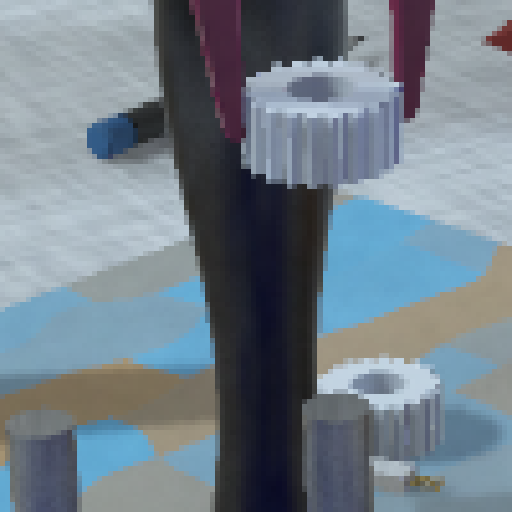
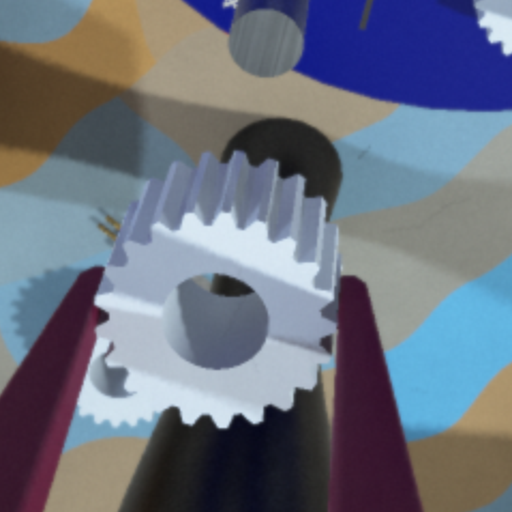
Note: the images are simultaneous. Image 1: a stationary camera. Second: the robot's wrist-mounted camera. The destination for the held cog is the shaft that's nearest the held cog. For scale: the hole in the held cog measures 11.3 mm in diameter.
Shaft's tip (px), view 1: [336, 407]
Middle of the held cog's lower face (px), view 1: [322, 157]
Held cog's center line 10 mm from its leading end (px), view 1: [321, 98]
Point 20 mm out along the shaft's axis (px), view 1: [332, 293]
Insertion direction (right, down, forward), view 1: [0.02, 0.95, 0.32]
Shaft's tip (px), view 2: [265, 43]
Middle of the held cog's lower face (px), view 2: [230, 252]
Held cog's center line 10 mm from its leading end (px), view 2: [217, 310]
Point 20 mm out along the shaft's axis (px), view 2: [251, 118]
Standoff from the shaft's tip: 42.0 mm
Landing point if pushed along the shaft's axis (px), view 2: [264, 66]
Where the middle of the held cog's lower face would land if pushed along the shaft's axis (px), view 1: [331, 397]
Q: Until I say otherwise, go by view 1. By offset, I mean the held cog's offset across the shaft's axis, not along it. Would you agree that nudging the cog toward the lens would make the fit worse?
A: No
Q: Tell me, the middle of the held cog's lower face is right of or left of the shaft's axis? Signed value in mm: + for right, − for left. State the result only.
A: -0.8
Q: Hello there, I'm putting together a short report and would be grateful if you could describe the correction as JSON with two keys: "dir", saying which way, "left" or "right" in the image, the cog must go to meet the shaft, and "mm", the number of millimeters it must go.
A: {"dir": "right", "mm": 0.8}
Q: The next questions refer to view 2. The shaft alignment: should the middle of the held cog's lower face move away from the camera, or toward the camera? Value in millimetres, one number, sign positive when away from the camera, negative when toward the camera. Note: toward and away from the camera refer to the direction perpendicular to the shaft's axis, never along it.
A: -3.6
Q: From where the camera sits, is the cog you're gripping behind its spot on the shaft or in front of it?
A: Behind
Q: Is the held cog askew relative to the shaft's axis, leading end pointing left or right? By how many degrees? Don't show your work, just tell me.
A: 1° right
